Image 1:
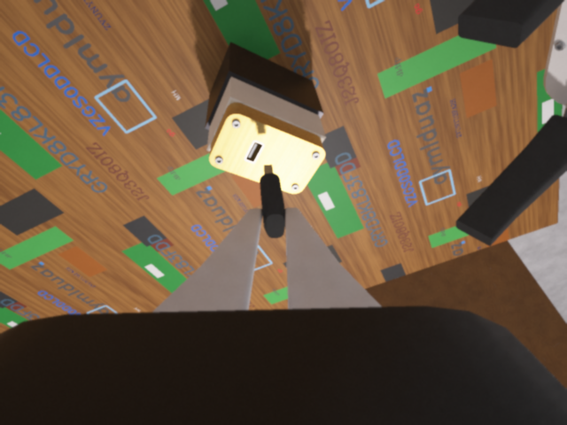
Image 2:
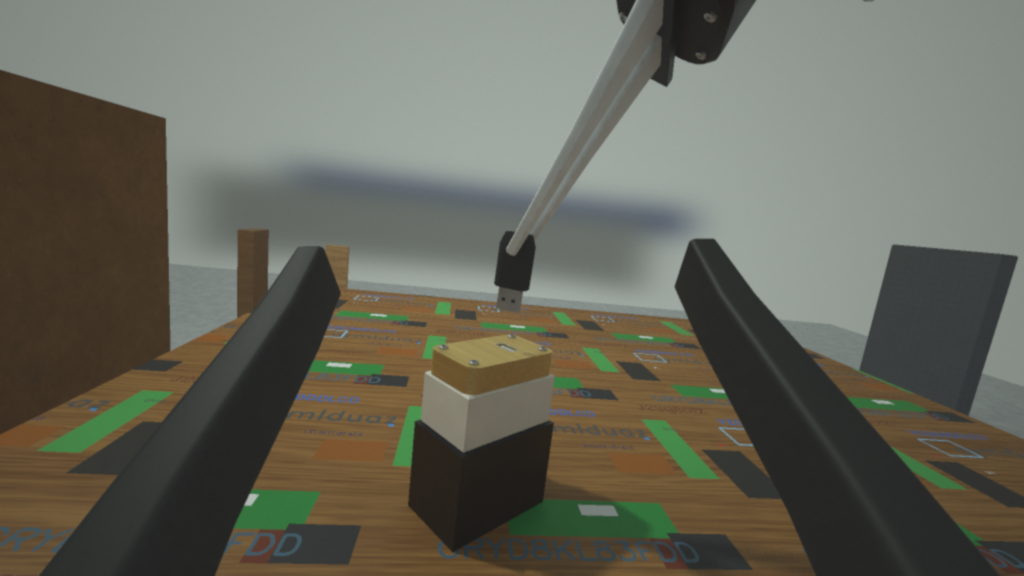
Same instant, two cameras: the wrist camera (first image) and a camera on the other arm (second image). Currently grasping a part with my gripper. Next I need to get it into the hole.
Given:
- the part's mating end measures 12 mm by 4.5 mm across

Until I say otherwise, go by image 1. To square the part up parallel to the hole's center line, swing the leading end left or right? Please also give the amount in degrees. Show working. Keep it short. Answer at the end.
Leading end at (268, 174)
30 mm back along its center line: (273, 211)
If it were straight, that would be at (272, 213)
The difference has a component of 1.5 px right
At about 2.22 px/mm, that's 1.5 / 2.22 = 0.7 mm
Its tail end leans asin(0.7 / 30) = 1° that way, so its leading end points left
Answer: right, 1°
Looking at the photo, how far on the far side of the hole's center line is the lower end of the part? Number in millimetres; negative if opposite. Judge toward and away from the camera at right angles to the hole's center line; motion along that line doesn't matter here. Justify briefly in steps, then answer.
Image 1: leading end at (268, 174), hole at (254, 152)
Image 2: leading end at (508, 310), hole at (506, 347)
Let g be the gap along the axis, d the offset away from image 1's camera, and s the offset to the right in image 1
s ≈ 6.7 mm
In image 1 it looks 11.4 mm out along the axis: 0.55 g + 0.84 d - 0.02 s = 11.4
In image 2 it looks 19.0 mm out along the axis: 0.95 g + 0.09 d - 0.29 s = 19.0
Solving: g = 22.1 mm, d = -0.7 mm
Answer: -0.7
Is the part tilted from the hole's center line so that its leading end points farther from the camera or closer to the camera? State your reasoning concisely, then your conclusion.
If it were straight, the part would be seen about 37° from end-on
It's seen about 34° from end-on
Its tail end leans 37 - 34 = 3° closer to the camera, so its leading end points farther from the camera
Answer: farther
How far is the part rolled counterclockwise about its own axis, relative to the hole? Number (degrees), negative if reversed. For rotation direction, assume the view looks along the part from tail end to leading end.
+28
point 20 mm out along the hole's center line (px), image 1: (255, 173)
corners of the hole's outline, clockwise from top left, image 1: (254, 141), (263, 144), (253, 162), (245, 159)
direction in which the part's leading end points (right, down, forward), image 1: [-0.11, -0.64, 0.76]
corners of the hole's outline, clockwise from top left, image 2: (495, 344), (502, 343), (518, 350), (511, 351)
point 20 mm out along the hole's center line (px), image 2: (510, 311)
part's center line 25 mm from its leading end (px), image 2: (515, 262)
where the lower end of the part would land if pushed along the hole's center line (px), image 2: (503, 350)
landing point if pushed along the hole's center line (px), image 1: (266, 150)
